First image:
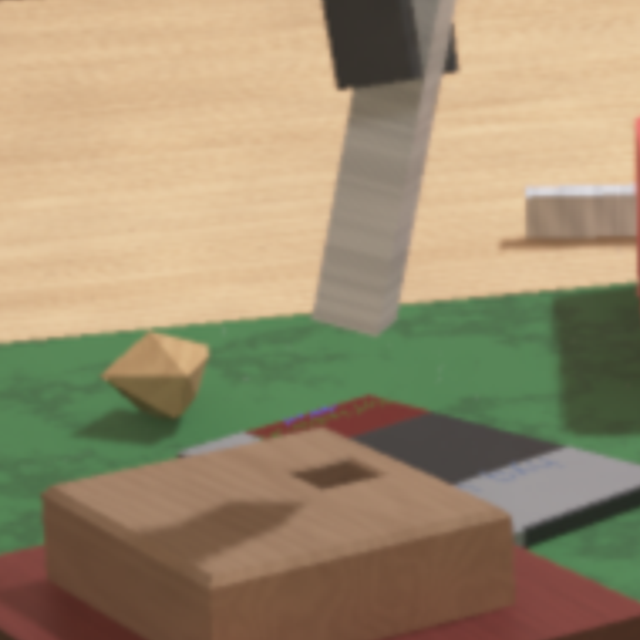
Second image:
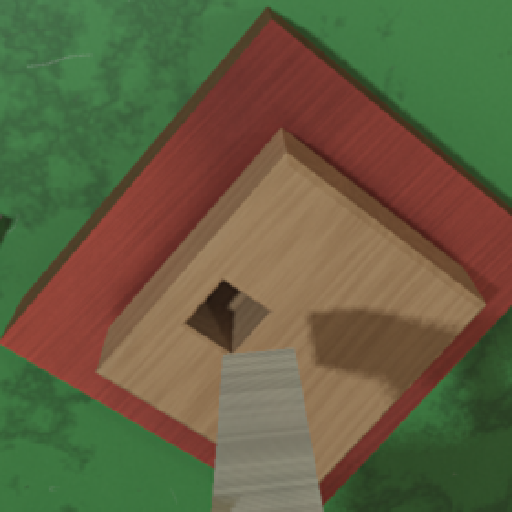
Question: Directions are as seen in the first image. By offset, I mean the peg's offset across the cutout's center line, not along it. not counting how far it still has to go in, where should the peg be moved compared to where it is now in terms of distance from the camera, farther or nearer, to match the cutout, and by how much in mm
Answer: farther, 8.3 mm

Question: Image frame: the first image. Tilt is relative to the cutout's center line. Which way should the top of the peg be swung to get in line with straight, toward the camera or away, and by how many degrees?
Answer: Away from the camera, 4°

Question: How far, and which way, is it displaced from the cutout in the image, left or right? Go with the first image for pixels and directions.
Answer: 4.8 mm right

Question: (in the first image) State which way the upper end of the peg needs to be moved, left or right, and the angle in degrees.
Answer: Left, 12 degrees

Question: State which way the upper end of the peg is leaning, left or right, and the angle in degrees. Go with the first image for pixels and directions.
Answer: Right, 12 degrees

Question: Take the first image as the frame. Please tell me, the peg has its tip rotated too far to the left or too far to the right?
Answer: Too far to the left.
